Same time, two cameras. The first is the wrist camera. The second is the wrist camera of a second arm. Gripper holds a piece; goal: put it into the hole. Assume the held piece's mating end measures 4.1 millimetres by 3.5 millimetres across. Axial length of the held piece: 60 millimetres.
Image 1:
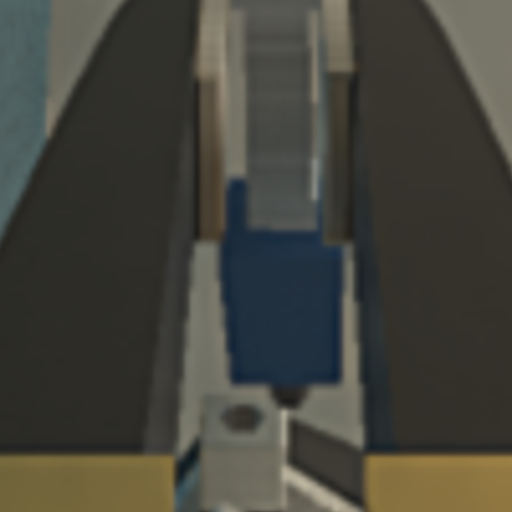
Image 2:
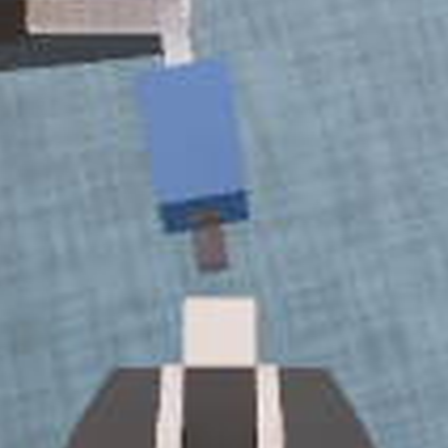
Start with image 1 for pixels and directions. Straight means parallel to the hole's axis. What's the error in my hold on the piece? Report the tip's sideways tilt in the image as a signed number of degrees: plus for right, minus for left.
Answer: 2°

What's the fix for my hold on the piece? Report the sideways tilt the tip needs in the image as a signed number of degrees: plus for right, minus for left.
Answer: -2°

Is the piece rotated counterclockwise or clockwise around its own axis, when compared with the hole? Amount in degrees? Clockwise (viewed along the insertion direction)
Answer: Unclear from this view: somewhere between 18 degrees clockwise and 12 degrees counterclockwise. A closer look or another angle would help.

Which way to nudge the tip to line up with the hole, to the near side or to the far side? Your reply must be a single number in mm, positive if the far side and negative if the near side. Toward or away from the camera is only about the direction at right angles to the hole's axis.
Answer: 0.7

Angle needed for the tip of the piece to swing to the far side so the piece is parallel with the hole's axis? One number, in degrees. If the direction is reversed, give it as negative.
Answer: -9

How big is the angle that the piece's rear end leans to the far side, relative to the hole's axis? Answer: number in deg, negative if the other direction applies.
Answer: -9
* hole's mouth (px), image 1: (242,417)
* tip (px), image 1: (289,395)
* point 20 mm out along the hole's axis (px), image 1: (243,235)
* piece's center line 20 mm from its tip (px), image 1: (284,233)
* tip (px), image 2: (213,268)
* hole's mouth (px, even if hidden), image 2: (219,305)
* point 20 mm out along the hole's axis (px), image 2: (219,134)
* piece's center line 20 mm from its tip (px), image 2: (186,100)
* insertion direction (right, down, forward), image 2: [0.00, 0.92, -0.40]
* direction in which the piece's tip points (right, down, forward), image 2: [0.16, 0.89, -0.43]
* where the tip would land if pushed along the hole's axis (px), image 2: (213,295)
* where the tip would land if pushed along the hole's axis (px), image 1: (289,422)
